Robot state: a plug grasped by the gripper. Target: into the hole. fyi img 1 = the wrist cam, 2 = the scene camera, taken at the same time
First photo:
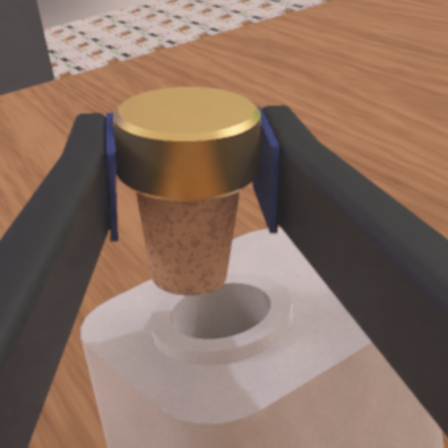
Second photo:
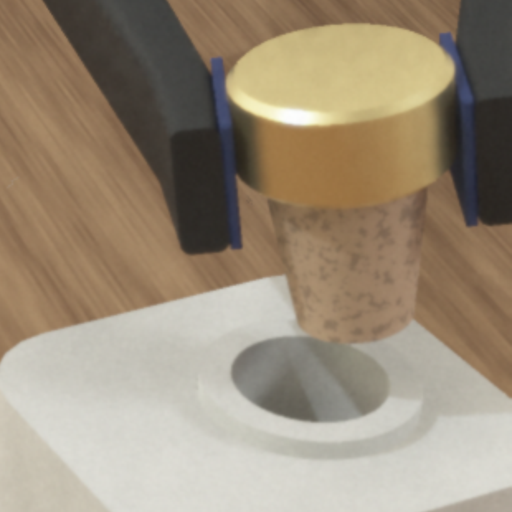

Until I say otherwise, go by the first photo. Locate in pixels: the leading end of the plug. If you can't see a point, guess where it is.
(189,275)
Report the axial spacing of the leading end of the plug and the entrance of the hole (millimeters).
9 mm
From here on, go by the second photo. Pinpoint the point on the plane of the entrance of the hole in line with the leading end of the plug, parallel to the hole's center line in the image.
(346,375)
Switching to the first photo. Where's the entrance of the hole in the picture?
(220,309)
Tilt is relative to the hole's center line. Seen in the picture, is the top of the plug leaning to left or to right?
right
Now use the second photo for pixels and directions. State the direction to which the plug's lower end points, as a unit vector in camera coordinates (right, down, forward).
[0.15, 0.87, 0.46]
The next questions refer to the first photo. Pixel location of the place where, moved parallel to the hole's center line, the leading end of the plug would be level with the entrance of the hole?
(197,317)
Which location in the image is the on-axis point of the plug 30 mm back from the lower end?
(187,130)
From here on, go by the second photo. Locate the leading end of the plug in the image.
(354,314)
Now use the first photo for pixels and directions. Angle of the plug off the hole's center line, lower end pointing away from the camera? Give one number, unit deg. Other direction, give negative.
+2
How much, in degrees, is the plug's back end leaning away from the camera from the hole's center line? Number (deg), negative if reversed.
-2
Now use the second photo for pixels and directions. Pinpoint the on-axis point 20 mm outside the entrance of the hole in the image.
(327,243)
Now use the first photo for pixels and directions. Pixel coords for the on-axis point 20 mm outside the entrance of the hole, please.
(202,218)
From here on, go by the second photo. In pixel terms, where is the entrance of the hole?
(310,378)
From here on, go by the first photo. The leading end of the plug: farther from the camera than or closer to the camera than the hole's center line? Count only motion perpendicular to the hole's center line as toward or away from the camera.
Closer
